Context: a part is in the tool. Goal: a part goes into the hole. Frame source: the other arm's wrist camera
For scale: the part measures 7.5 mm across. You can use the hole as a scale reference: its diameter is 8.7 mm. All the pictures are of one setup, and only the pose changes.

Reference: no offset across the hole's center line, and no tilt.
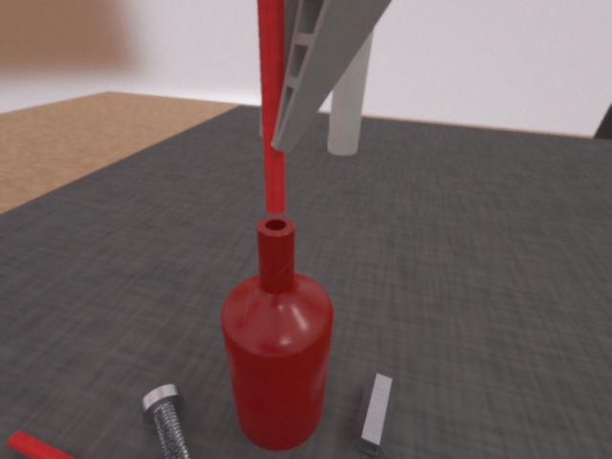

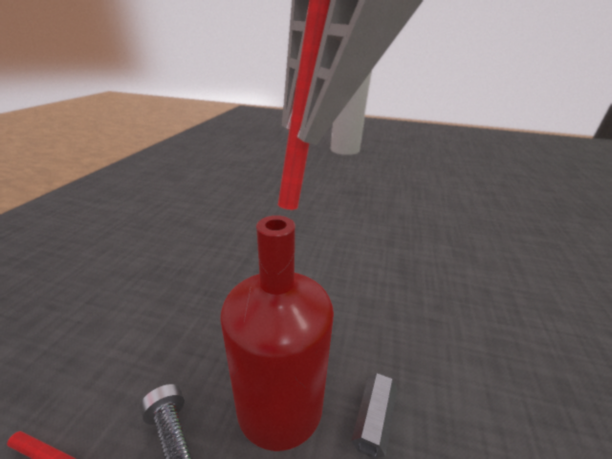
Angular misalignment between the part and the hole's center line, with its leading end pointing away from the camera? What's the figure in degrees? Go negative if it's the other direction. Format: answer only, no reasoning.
-9
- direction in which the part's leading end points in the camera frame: [-0.18, 0.90, 0.40]

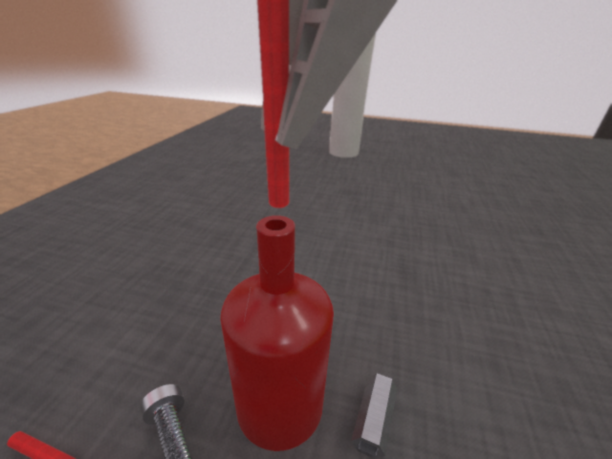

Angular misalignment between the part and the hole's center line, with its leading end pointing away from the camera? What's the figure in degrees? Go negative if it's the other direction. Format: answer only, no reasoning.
12
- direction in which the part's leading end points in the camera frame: [-0.04, 0.69, 0.72]

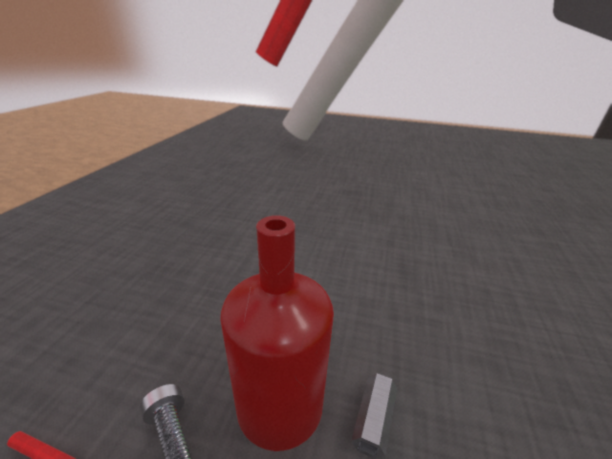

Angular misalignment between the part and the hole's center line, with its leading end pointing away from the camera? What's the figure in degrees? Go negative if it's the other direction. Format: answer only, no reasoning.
5
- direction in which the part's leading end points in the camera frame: [-0.54, 0.68, 0.49]

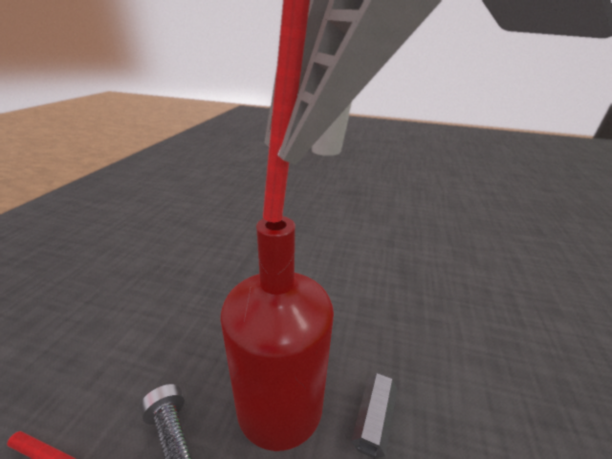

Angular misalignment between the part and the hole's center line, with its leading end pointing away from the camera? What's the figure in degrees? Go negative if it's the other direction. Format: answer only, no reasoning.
-1
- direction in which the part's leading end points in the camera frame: [-0.15, 0.84, 0.52]

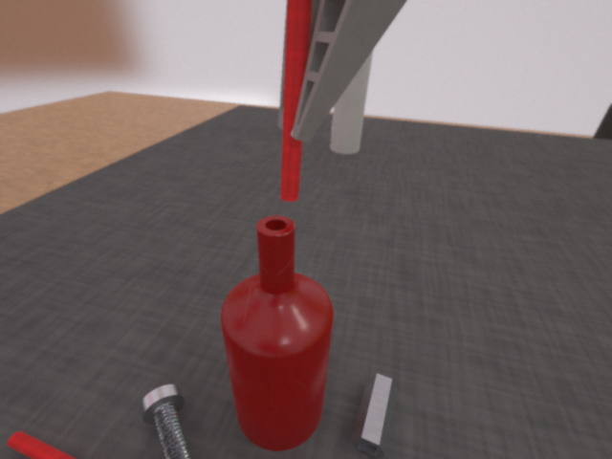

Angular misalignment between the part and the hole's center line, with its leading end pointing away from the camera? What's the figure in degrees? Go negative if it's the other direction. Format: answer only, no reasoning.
-1
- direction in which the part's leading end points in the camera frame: [-0.07, 0.84, 0.54]

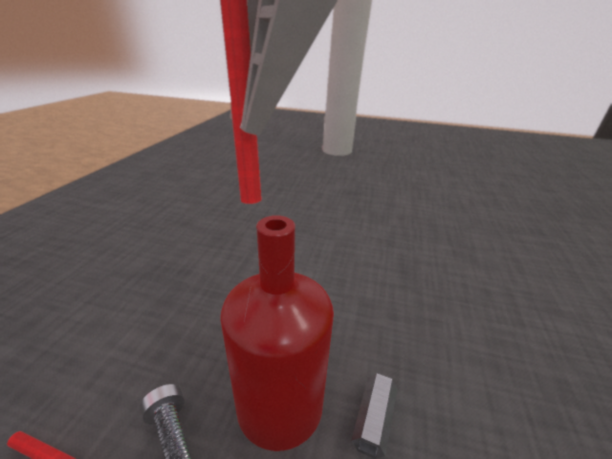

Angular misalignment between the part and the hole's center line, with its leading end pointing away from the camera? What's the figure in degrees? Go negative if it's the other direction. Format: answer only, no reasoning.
-6
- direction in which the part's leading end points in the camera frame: [0.00, 0.88, 0.47]
